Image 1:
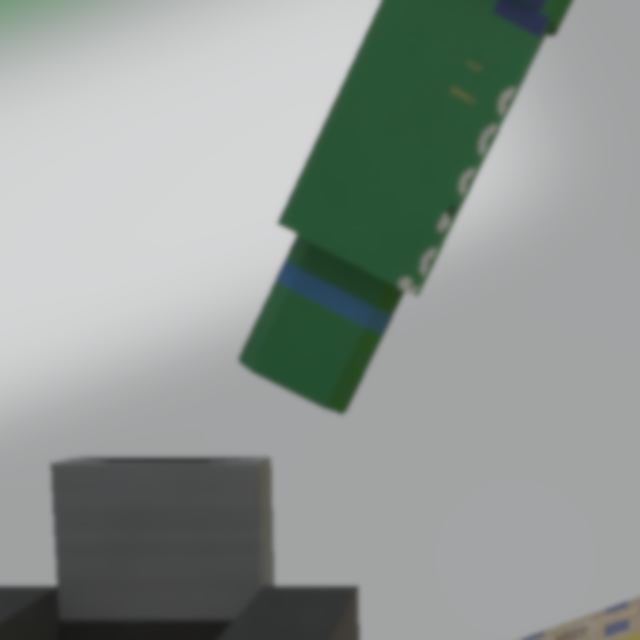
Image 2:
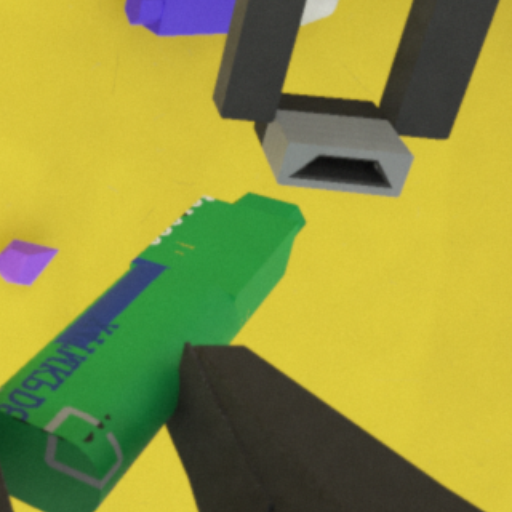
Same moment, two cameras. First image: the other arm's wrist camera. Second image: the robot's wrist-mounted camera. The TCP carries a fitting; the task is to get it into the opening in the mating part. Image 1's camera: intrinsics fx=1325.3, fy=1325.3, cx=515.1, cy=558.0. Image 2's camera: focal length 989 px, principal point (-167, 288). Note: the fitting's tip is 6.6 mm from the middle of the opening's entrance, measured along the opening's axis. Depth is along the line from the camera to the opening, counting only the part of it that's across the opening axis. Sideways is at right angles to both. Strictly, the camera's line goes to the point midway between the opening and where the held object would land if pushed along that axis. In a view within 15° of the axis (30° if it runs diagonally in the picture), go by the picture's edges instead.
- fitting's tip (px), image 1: (288, 389)
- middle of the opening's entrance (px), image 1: (163, 460)
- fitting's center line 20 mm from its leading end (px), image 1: (377, 203)
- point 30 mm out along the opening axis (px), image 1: (150, 135)
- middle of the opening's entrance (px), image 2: (344, 170)
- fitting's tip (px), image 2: (271, 204)
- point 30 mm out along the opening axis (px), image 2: (396, 259)
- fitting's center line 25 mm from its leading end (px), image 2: (218, 261)
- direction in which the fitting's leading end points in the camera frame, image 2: [0.61, -0.39, 0.69]
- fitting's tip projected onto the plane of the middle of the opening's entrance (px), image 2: (264, 187)
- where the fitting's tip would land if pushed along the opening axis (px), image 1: (290, 456)
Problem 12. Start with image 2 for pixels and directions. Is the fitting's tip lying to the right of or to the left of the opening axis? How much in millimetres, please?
11.9 mm left
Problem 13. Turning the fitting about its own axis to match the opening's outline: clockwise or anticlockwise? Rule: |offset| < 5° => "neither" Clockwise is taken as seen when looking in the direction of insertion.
neither
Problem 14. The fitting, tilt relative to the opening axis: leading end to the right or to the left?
right
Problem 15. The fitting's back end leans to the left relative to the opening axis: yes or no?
yes
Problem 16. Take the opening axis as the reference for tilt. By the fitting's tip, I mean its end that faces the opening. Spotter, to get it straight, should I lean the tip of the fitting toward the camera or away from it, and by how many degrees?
Toward the camera, 18°
